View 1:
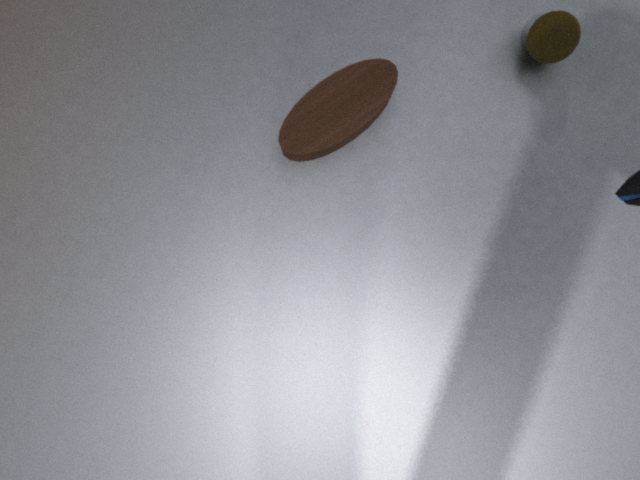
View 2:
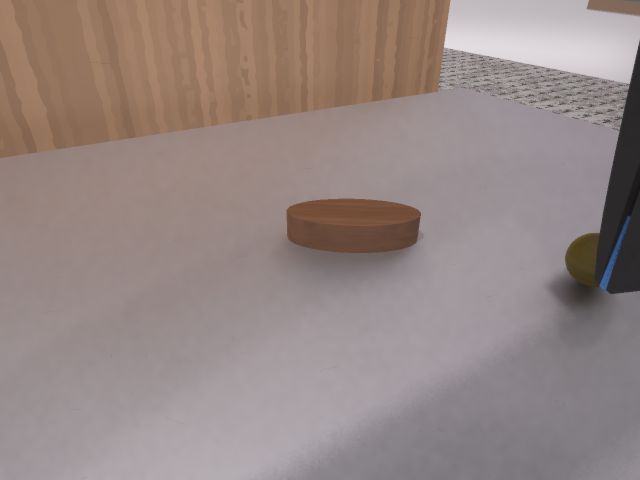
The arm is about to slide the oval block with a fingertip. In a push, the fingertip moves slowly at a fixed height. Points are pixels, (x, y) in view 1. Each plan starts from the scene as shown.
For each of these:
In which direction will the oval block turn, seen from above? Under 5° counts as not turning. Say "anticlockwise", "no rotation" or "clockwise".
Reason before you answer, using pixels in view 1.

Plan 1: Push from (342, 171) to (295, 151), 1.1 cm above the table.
Center of mass: (337, 111)
Looking along the push, its line passes 5.0 cm left of the center of mass.
Pushing on the left turns it clockwise.
Answer: clockwise

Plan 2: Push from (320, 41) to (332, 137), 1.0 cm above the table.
Center of mass: (337, 111)
Looking along the push, its line passes 0.8 cm right of the center of mass.
Pushing on the right turns it counterclockwise.
Answer: anticlockwise
